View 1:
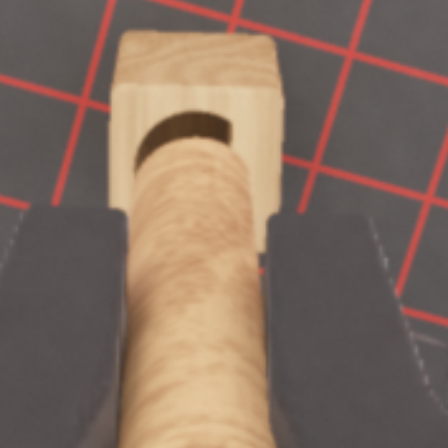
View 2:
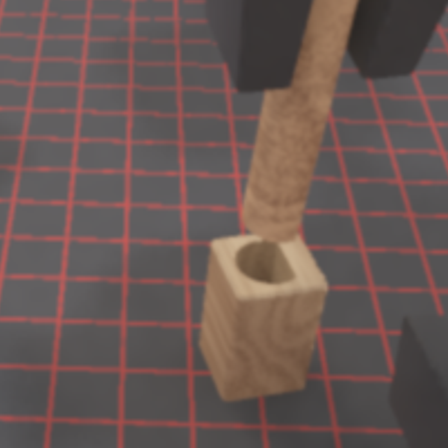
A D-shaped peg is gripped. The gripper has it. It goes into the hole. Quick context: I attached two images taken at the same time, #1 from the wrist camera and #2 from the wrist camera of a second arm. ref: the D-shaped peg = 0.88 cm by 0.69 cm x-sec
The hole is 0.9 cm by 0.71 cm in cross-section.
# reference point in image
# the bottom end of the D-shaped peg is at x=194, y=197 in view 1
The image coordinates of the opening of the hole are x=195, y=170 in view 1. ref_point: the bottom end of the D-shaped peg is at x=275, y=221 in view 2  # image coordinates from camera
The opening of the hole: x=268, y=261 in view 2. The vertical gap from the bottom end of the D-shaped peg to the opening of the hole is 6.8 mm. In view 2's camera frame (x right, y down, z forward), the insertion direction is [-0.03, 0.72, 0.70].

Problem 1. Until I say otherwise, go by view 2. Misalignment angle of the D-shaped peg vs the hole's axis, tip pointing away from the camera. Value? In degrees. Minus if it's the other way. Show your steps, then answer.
If it were straight, the D-shaped peg would be seen about 53° from end-on
It's seen about 50° from end-on
Its tail end leans 53 - 50 = 3° toward the camera, so its tip points away from the camera
Answer: 3

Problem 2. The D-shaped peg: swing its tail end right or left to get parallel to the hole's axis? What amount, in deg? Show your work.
Tip at x=275, y=221
20 mm back along its center line: x=306, y=86
If it were straight, that would be at x=300, y=79
The difference has a component of 7.6 px right
At about 9.02 px/mm, that's 7.6 / 9.02 = 0.8 mm
Its tail end leans asin(0.8 / 20) = 2° that way, so its tip points left
Answer: Left, 2°

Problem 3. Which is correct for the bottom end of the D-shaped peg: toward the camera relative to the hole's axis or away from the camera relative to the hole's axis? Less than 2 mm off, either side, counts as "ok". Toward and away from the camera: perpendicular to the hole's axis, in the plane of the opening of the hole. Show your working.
View 2: tip at x=275, y=221, hole at x=268, y=261
View 1: tip at x=194, y=197, hole at x=195, y=170
Let g be the gap along the axis, d the offset away from view 2's camera, and s the offset to the right in view 2
s ≈ 0.0 mm
In view 2 it looks 5.2 mm out along the axis: 0.77 g + 0.63 d = 5.2
In view 1 it looks 1.8 mm out along the axis: 0.26 g - 0.86 d + 0.44 s = 1.8
Solving: g = 6.8 mm, d = 0.0 mm
Answer: ok

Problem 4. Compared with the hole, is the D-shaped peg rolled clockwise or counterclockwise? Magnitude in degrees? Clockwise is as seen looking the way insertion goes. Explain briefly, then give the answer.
Across its tip, its midline runs from x=248, y=217 to x=303, y=224
Matched to the hole, that would run from x=250, y=224 to x=301, y=218
So it's rolled about 21° clockwise
Answer: Clockwise, 21°
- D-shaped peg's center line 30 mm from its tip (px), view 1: x=199, y=375
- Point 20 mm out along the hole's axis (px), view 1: x=194, y=251
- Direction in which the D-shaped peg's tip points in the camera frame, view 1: [-0.02, -0.37, 0.93]
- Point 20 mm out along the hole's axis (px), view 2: x=291, y=131
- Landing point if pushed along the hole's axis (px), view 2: x=268, y=262
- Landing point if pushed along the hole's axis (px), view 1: x=195, y=171
